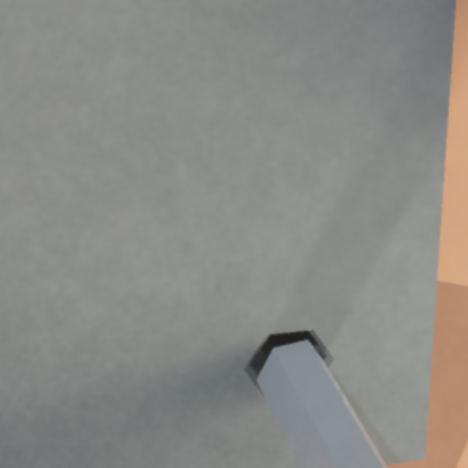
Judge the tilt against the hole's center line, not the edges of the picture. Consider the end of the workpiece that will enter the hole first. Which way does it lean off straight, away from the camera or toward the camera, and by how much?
Away from the camera, 4°
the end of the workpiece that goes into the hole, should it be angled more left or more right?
right
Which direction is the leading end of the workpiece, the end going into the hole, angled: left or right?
left
